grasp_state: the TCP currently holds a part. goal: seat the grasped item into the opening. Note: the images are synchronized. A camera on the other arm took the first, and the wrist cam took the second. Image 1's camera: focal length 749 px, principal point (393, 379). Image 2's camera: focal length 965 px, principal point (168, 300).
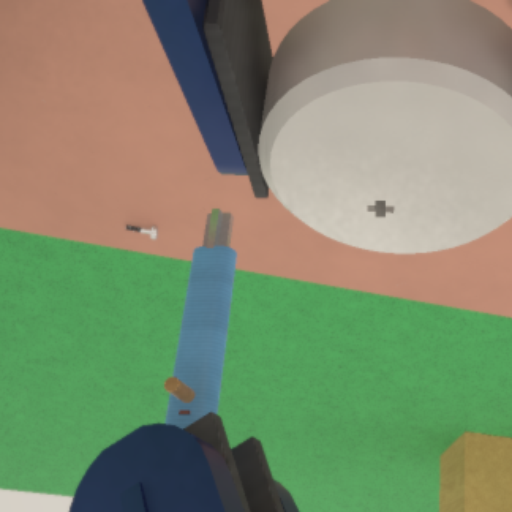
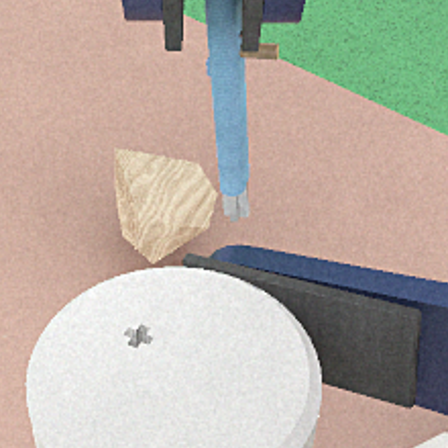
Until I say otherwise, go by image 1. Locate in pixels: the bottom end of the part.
(220, 214)
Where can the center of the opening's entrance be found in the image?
(380, 209)
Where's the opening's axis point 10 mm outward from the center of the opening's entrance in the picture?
(377, 258)
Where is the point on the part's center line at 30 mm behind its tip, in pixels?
(194, 394)
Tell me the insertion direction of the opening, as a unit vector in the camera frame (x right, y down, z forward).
[0.04, -0.91, 0.41]
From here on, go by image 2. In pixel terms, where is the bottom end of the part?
(236, 214)
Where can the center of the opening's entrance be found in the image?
(138, 336)
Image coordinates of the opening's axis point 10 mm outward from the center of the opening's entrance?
(136, 293)
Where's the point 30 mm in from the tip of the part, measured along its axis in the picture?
(227, 54)
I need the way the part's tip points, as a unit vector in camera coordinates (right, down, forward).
[0.10, 0.69, 0.72]
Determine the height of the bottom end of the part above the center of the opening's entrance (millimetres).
6.6 mm
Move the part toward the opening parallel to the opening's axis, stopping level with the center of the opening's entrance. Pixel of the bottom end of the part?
(235, 242)
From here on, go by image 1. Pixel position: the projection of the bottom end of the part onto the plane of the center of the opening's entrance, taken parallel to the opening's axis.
(226, 181)
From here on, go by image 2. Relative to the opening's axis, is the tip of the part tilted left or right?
Right
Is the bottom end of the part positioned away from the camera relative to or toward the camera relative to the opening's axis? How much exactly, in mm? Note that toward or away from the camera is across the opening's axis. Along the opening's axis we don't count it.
Away, 20.4 mm
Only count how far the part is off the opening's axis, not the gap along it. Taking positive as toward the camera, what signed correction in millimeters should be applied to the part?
+20.4 mm
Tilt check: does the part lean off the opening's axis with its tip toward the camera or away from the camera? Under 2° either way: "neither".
Toward
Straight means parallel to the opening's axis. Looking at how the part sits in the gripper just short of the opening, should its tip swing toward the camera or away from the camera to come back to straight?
Its tip should swing 3° away from the camera.
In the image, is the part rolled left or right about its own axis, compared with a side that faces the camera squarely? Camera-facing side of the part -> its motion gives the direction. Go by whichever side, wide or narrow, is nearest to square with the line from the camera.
Left
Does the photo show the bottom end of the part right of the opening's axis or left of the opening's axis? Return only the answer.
Right
